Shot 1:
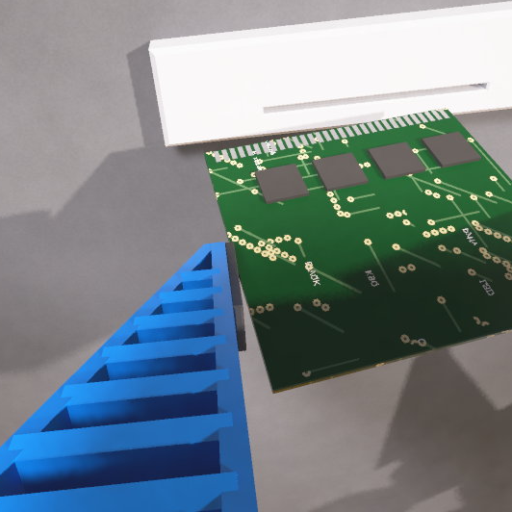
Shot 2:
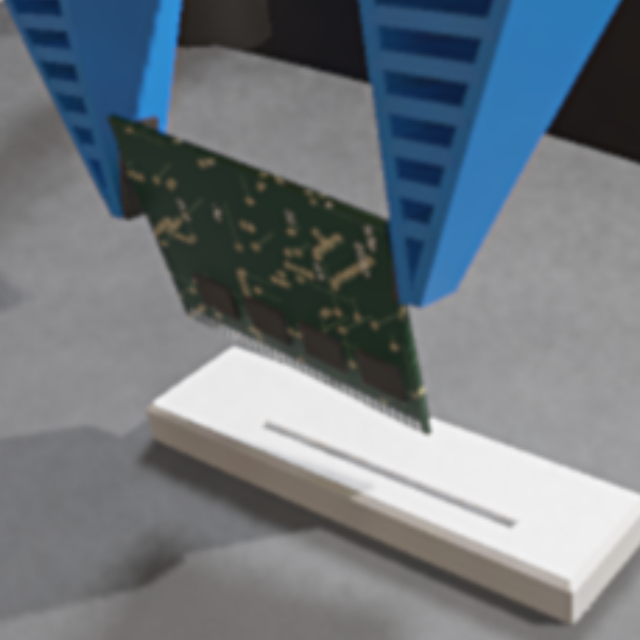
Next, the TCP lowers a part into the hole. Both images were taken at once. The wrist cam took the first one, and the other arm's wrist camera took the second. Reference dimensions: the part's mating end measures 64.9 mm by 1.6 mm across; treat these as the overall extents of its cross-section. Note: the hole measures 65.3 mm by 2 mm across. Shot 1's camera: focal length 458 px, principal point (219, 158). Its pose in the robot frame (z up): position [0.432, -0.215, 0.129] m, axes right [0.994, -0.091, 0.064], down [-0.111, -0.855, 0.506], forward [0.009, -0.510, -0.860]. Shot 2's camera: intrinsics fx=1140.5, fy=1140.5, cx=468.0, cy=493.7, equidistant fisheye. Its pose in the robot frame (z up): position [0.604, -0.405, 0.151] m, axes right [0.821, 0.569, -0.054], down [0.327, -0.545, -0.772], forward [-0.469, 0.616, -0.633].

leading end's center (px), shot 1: (328, 131)
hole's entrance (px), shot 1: (375, 99)
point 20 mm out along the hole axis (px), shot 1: (404, 130)
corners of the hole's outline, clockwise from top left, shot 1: (266, 108), (485, 83), (484, 90), (266, 114)
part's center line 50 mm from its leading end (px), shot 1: (436, 314)
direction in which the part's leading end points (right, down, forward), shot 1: [-0.22, -0.70, 0.68]
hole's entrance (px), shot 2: (378, 469)
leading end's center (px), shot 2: (301, 369)
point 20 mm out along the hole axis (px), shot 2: (367, 388)
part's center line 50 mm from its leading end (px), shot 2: (242, 186)
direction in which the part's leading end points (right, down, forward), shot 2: [0.09, 0.54, 0.84]
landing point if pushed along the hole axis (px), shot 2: (313, 439)
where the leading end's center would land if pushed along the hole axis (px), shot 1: (312, 103)

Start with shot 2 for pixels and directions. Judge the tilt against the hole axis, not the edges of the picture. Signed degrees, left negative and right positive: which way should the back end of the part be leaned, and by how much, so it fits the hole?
+5°

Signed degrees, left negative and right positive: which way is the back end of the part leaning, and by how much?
-5°

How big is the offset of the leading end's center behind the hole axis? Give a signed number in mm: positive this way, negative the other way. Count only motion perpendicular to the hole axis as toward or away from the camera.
13.7

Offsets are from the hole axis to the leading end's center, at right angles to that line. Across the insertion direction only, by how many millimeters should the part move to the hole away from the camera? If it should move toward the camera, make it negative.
-13.7 mm

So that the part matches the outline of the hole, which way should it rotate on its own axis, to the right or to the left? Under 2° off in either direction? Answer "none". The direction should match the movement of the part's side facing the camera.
none

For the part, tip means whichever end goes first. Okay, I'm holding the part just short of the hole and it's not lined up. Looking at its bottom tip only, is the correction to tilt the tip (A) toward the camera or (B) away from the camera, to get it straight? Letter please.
A

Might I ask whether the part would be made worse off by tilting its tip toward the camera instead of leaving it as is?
No

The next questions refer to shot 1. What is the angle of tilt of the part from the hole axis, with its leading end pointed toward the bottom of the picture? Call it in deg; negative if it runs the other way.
-15

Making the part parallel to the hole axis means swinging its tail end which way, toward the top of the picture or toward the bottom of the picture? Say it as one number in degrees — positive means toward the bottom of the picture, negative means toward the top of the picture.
-15
